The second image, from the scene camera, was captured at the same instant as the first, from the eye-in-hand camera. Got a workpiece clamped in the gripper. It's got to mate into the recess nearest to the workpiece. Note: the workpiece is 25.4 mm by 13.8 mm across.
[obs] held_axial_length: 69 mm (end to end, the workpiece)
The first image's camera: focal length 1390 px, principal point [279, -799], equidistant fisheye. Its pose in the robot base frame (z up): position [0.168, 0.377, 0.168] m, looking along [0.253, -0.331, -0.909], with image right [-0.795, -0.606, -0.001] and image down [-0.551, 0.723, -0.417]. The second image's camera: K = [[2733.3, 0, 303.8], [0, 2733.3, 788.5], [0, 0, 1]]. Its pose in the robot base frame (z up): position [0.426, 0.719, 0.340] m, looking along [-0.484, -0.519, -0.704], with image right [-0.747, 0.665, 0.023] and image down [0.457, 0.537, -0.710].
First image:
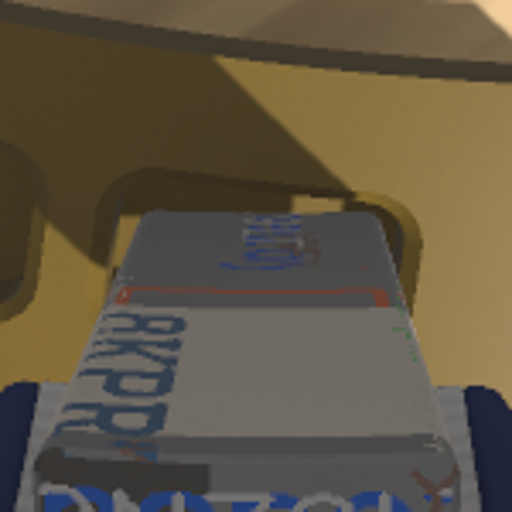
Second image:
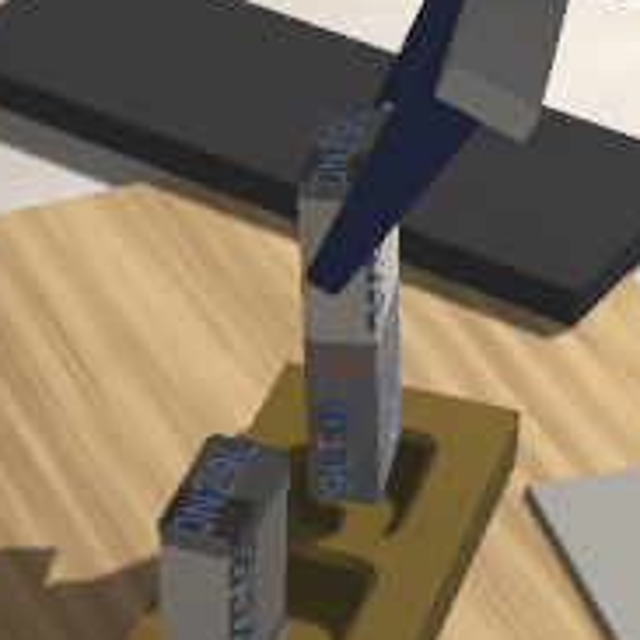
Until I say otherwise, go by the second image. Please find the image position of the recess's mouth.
[363, 476]

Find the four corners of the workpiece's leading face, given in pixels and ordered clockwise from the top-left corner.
[334, 422], [399, 428], [377, 505], [310, 499]

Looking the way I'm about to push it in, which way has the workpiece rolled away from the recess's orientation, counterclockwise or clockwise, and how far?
Counterclockwise, 7°.

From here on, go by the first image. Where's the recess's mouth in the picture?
[252, 276]

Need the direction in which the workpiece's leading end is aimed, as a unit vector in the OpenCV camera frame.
[0.00, 0.47, 0.88]

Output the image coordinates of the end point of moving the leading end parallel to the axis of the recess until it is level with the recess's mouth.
[260, 262]

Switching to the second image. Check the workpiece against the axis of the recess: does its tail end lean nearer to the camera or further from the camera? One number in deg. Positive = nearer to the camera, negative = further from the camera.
-1

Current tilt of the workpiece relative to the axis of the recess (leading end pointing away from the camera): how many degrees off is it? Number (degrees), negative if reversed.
-1

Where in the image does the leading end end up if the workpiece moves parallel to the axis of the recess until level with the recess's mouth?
[355, 472]

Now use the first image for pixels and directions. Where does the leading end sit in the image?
[259, 269]

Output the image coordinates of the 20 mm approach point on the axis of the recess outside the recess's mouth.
[249, 341]

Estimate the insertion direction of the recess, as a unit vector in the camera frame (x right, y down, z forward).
[0.00, 0.42, 0.91]

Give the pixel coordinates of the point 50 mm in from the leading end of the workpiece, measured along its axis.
[251, 440]

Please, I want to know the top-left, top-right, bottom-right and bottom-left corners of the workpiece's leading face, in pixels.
[143, 213], [376, 214], [376, 320], [143, 319]

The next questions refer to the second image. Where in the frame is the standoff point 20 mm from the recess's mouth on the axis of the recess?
[367, 391]

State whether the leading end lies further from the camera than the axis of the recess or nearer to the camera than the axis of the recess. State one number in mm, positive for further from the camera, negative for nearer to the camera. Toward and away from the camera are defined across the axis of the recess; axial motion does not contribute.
+1.0

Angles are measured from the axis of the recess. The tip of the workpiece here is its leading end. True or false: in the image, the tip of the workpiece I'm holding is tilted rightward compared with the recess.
True

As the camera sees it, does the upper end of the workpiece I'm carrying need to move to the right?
Yes

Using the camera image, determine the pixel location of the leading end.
[355, 463]
